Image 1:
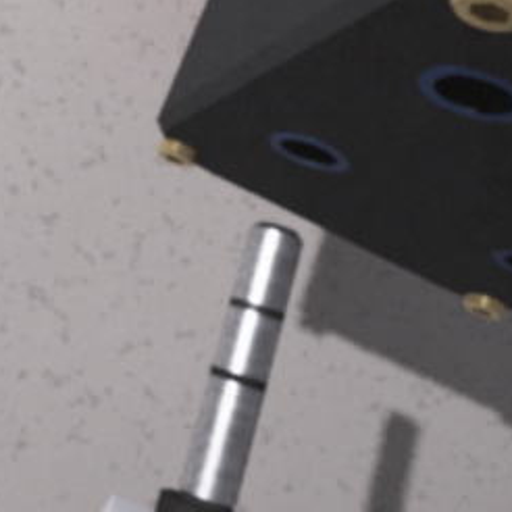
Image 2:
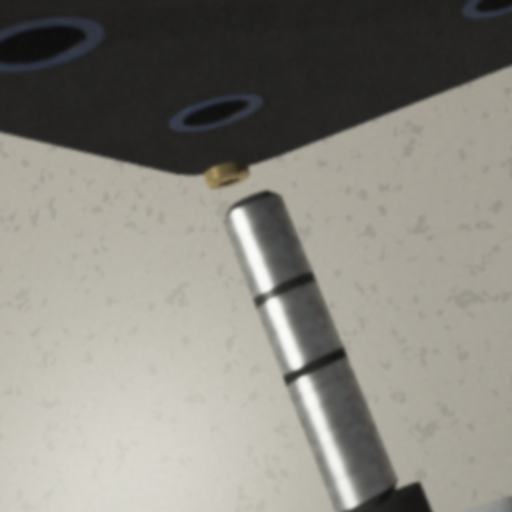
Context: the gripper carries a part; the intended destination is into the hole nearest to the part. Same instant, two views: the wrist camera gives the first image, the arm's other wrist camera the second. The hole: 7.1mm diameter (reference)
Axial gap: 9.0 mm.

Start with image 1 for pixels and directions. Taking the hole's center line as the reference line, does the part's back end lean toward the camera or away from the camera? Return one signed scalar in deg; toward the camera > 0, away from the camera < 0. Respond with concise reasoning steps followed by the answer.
If it were straight, the part would be seen about 76° from end-on
It's seen about 82° from end-on
Its back end leans 82 - 76 = 6° away from the camera, so its tip points toward the camera
So: -6
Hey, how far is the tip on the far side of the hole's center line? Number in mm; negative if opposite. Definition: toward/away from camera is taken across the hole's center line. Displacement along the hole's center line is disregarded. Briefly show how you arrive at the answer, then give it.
Image 1: tip at (278, 227), hole at (308, 152)
Image 2: tip at (248, 199), hole at (216, 112)
Let g be the gap along the axis, d the offset away from image 1's camera, and s the offset to the right in image 1
s ≈ -0.4 mm
In image 1 it looks 9.2 mm out along the axis: 0.95 g + 0.32 d = 9.2
In image 2 it looks 1.0 mm across the axis (right is positive): 0.67 d + 0.74 s = 1.0
Solving: g = 9.0 mm, d = 1.9 mm
So: 1.9
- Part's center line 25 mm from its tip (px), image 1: (218, 455)
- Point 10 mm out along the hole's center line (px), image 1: (281, 232)
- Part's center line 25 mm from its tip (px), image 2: (349, 451)
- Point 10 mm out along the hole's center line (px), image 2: (240, 208)
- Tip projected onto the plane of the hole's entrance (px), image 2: (226, 114)
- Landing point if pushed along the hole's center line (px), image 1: (303, 156)
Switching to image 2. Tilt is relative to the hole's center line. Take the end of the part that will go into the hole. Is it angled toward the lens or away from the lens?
Toward the lens
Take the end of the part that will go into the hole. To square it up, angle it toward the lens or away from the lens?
Away from the lens
